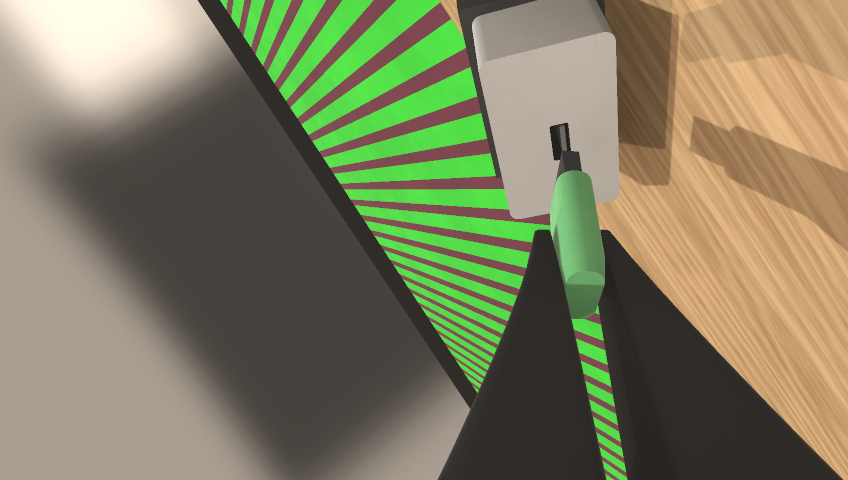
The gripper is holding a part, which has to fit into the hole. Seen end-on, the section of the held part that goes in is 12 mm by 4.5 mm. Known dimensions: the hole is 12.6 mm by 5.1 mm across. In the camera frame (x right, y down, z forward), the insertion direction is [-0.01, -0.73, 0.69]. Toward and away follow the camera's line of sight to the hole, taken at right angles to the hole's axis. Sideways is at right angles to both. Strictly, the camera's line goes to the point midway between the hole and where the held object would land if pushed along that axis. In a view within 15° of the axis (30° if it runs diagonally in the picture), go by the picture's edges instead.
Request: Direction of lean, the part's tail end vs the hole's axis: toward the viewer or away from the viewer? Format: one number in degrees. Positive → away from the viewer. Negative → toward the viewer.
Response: -6

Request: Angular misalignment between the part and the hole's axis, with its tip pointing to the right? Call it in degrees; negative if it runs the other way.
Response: 5

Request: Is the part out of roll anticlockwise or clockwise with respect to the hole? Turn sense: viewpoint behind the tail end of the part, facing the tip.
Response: clockwise

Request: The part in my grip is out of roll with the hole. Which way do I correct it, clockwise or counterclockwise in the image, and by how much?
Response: Counterclockwise, by 15°.

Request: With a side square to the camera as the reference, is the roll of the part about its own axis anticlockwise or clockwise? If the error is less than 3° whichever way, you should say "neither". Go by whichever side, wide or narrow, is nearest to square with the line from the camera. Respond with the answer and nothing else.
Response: clockwise
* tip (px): (566, 169)
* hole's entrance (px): (560, 142)
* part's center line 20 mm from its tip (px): (572, 217)
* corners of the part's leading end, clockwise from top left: (561, 149), (579, 151), (571, 187), (554, 186)
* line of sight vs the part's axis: 36°
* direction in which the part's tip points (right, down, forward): [0.11, -0.68, 0.72]
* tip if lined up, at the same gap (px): (569, 170)
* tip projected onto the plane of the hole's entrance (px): (558, 141)
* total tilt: 8°
